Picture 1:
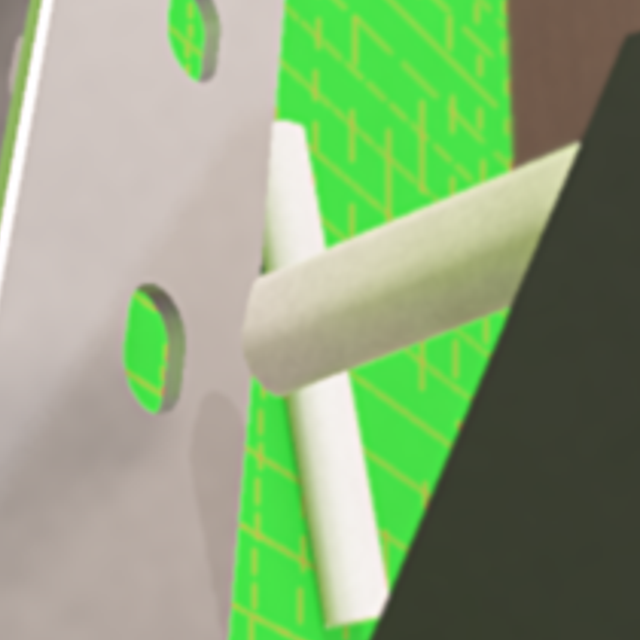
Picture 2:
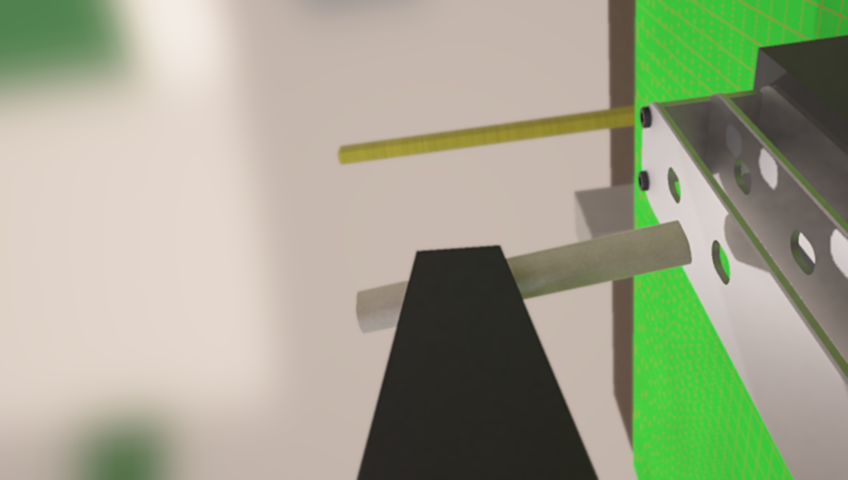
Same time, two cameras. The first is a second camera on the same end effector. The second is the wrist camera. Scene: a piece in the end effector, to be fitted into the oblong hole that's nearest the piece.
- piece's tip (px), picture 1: (275, 335)
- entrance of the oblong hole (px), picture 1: (155, 347)
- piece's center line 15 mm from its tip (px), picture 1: (434, 270)
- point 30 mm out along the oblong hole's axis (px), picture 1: (509, 236)
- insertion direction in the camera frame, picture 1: [-0.91, 0.31, 0.27]
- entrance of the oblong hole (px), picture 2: (720, 262)
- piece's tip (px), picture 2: (683, 241)
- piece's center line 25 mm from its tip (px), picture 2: (559, 269)
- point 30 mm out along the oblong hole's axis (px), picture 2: (570, 280)
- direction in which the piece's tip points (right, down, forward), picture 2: [0.96, -0.22, -0.14]
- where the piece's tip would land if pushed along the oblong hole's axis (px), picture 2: (720, 237)
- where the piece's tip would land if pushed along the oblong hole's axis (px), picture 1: (196, 359)
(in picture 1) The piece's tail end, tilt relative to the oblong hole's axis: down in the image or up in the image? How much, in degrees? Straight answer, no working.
4° up
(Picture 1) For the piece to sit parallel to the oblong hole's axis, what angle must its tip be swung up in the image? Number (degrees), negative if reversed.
+4
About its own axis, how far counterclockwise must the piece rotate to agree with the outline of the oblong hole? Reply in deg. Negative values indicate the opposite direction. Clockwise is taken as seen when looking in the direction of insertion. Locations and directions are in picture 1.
+8
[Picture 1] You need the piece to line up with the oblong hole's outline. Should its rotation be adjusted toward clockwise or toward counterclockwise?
It should be adjusted toward counterclockwise.
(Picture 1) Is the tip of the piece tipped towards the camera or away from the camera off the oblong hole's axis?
away
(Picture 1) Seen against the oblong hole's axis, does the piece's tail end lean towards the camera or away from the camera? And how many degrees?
6° towards
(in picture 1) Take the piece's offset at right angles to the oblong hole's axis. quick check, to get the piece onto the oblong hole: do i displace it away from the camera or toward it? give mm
toward the camera, 4.9 mm
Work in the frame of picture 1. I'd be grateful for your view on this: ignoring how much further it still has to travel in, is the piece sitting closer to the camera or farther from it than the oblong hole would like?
farther
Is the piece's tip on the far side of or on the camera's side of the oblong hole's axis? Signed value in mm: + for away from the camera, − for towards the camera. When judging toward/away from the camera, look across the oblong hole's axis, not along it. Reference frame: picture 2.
-1.9
